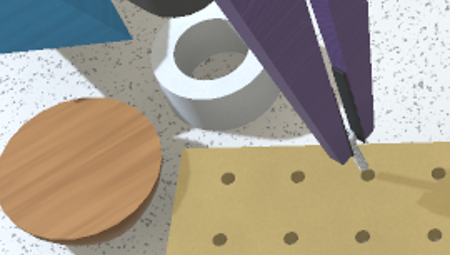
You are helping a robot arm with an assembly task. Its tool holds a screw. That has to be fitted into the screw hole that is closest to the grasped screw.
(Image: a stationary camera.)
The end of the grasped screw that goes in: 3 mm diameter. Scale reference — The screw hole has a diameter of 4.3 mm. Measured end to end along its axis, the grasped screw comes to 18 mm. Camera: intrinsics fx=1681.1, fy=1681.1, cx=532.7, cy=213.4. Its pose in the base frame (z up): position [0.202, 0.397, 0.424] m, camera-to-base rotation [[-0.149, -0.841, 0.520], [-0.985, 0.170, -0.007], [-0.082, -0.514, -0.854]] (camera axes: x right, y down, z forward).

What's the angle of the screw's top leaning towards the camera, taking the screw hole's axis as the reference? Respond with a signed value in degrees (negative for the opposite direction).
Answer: 1

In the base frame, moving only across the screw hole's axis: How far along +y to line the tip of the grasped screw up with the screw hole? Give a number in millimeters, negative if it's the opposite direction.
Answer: 0

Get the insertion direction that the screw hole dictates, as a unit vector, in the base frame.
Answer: [0.00, 0.00, -1.00]

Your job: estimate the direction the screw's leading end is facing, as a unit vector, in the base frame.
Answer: [0.04, -0.11, -0.99]

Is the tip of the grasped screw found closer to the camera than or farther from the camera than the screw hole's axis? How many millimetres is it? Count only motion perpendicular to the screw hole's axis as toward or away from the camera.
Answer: Farther, 1 mm

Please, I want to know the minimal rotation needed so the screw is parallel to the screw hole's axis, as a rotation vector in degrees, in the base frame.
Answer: [6, 2, 0]

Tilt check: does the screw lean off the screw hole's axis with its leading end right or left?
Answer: Right
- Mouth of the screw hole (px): [367, 175]
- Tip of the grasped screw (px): [364, 166]
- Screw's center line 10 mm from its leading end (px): [354, 150]
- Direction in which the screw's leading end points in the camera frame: [0.19, 0.46, 0.87]
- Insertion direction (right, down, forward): [0.08, 0.51, 0.85]
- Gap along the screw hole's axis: 4 mm
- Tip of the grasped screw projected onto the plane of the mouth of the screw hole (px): [366, 173]
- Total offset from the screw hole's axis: 1 mm
